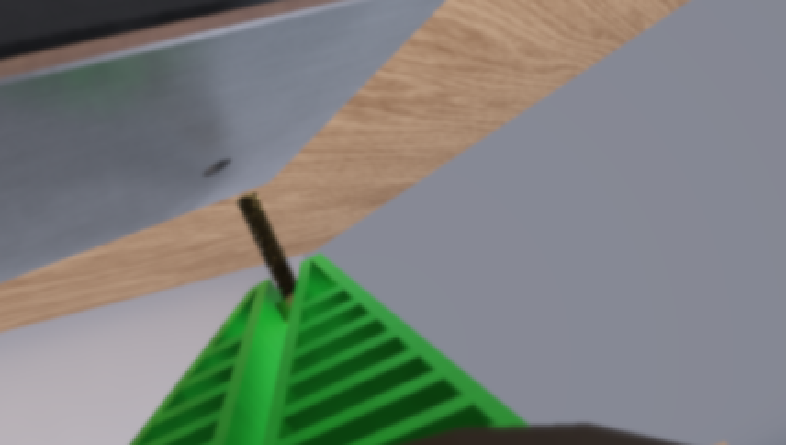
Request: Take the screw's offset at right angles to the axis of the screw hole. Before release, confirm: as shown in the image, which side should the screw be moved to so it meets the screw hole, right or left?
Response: Left

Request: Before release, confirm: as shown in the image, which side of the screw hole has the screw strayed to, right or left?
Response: Right

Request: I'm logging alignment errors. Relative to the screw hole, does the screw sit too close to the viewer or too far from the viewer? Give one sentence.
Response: It sits too far from the viewer.

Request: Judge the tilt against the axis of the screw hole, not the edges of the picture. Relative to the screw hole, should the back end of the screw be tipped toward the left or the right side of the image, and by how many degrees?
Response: Toward the right side, 4.9 degrees

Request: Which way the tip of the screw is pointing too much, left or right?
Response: It points too much to the right.
